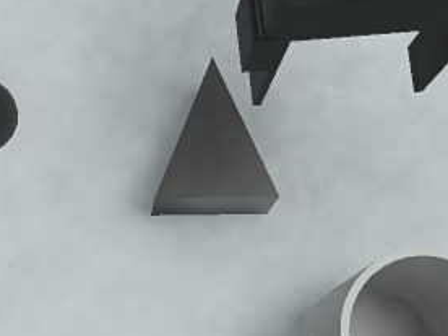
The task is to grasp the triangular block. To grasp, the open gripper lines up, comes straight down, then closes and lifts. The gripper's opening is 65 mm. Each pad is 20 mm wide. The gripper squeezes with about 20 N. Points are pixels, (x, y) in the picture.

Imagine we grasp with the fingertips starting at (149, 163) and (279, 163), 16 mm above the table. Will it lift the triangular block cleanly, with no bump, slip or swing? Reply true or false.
true
